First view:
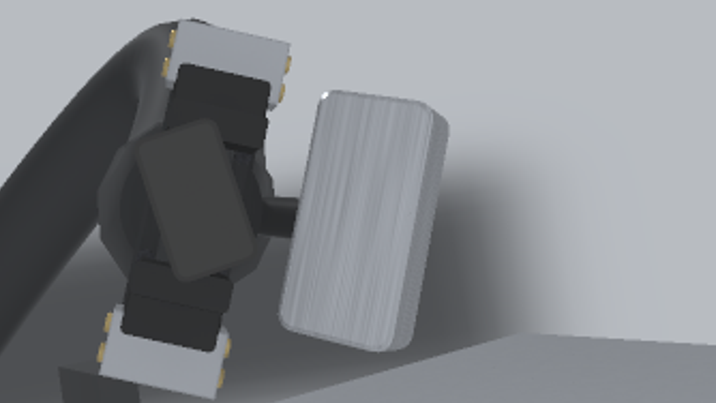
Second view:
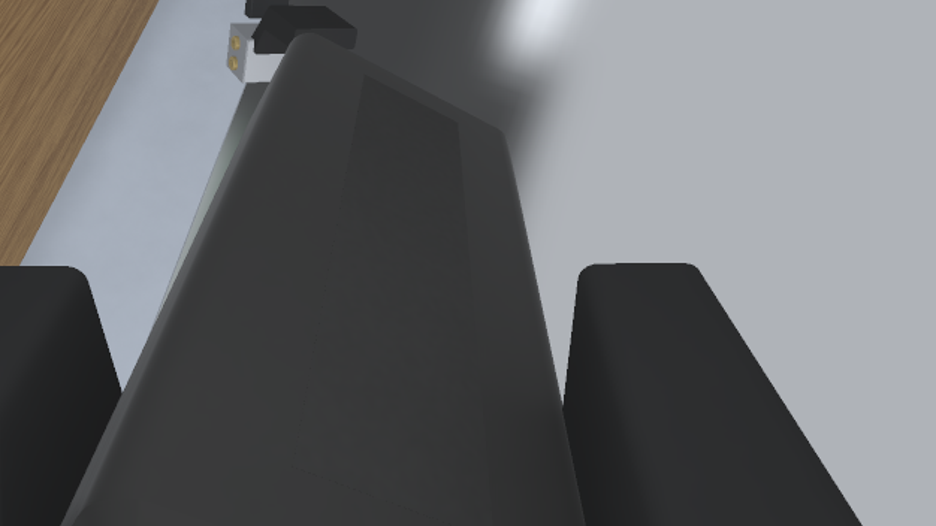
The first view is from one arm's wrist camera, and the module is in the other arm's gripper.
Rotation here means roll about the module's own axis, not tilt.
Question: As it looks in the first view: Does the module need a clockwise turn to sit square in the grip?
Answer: Yes

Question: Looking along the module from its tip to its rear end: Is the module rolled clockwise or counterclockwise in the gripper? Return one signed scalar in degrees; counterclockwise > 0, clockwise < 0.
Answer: 30.8

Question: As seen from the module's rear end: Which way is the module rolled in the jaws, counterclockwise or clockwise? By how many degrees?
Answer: Clockwise, 30.8°

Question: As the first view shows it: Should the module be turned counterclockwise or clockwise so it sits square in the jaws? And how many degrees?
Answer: Clockwise, 30.8°
